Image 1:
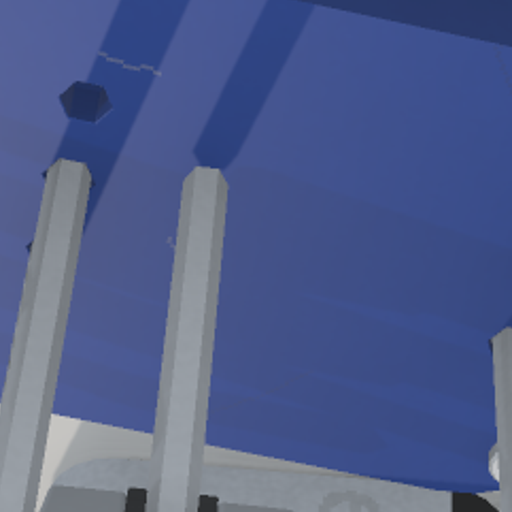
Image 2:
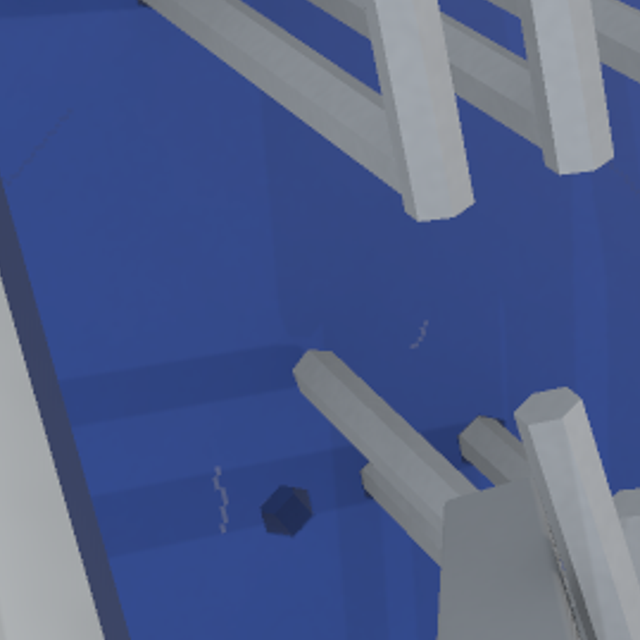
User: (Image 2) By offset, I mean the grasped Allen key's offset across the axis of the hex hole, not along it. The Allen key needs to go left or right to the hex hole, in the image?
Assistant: Left
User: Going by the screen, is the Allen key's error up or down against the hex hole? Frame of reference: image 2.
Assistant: The error is up on the screen.
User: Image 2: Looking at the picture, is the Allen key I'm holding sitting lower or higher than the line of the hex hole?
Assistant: higher
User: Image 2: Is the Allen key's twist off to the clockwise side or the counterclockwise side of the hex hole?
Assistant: counterclockwise
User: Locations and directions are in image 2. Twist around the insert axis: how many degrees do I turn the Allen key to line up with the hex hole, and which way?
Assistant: 7°, clockwise
